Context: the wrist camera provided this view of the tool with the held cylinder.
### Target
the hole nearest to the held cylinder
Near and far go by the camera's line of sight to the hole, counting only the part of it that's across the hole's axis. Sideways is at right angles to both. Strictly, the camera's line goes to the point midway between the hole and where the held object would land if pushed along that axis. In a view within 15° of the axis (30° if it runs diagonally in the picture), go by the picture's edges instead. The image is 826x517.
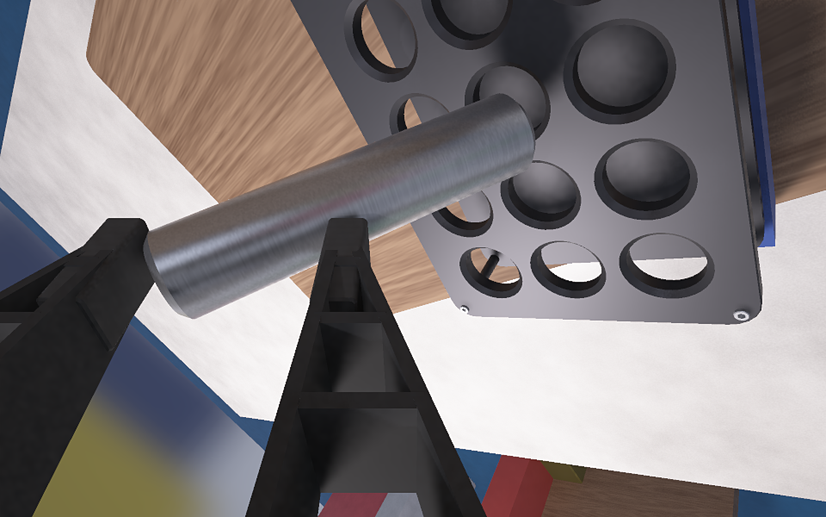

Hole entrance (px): (505, 107)
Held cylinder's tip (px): (514, 131)
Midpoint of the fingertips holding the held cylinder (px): (243, 243)
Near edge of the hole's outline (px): (528, 77)
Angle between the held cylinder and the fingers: 63 deg
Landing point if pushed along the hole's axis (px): (529, 111)
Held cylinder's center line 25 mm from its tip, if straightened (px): (479, 178)

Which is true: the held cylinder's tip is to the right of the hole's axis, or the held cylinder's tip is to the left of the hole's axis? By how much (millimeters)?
6.3 mm right

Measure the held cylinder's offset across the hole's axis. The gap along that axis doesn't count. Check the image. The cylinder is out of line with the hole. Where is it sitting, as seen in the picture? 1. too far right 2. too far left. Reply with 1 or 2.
1

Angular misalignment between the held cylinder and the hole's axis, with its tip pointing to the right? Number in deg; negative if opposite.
26

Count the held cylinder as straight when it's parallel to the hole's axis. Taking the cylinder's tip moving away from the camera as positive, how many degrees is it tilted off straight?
-23°

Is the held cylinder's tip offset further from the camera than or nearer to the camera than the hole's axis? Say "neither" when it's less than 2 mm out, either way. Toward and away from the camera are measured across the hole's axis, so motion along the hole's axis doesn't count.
Nearer

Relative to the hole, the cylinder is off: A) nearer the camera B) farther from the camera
A
